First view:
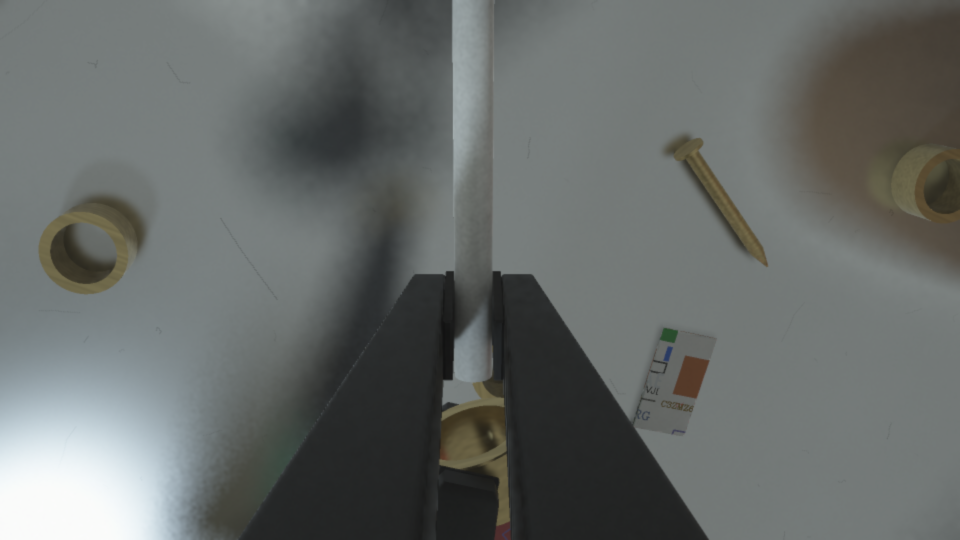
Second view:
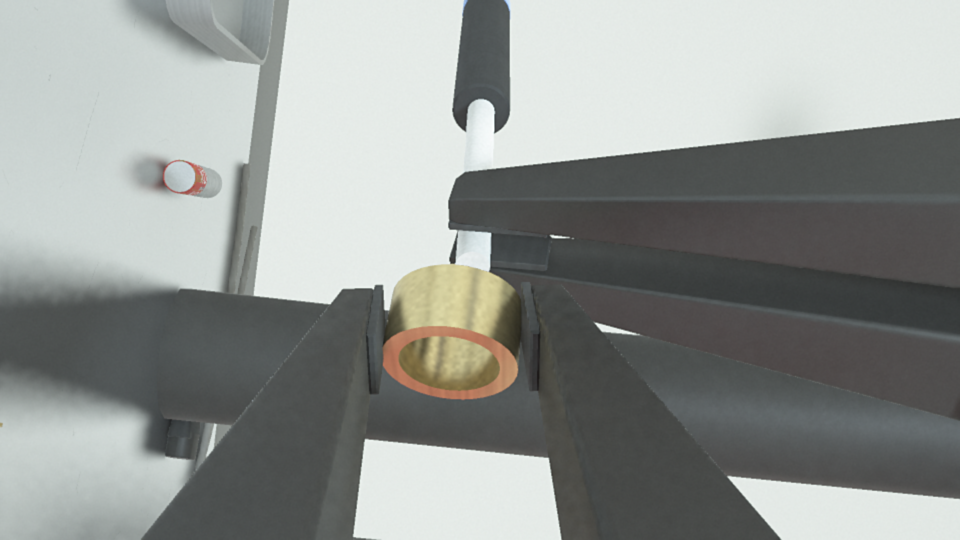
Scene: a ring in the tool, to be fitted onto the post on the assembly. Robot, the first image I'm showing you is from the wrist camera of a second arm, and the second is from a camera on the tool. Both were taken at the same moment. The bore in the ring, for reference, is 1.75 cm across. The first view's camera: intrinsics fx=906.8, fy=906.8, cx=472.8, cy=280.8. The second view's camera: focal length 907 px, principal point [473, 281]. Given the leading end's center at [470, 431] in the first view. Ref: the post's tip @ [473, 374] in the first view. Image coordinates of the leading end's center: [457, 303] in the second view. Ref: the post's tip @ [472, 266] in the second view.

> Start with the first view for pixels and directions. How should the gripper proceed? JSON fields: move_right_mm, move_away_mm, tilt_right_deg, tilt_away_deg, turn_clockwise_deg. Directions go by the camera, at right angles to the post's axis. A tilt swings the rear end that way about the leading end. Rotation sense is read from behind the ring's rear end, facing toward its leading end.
{"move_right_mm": 0.5, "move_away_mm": -2.3, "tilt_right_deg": -16, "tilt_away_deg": -5, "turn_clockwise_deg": 0}
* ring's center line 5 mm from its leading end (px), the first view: [478, 454]
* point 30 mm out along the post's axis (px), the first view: [473, 524]
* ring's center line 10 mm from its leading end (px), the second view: [450, 350]
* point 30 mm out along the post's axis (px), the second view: [466, 373]
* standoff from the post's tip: 12.2 mm
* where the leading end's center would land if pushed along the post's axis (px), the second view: [460, 263]
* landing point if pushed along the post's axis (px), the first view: [470, 369]

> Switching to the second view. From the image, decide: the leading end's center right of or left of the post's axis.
left

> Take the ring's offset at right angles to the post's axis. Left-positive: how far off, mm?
2.3 mm
